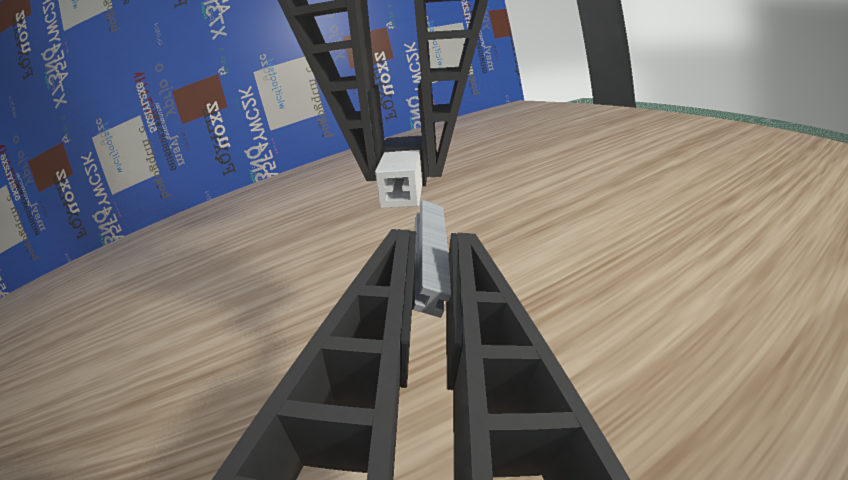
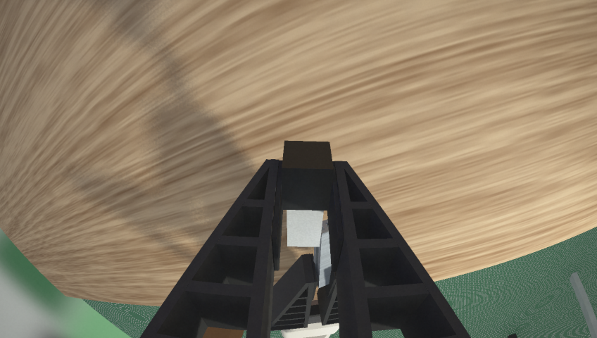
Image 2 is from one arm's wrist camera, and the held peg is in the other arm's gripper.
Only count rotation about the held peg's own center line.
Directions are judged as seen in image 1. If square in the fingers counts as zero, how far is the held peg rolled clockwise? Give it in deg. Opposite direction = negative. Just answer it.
17

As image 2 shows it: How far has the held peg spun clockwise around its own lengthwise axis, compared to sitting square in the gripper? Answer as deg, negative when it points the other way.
-17

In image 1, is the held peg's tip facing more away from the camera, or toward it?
Away
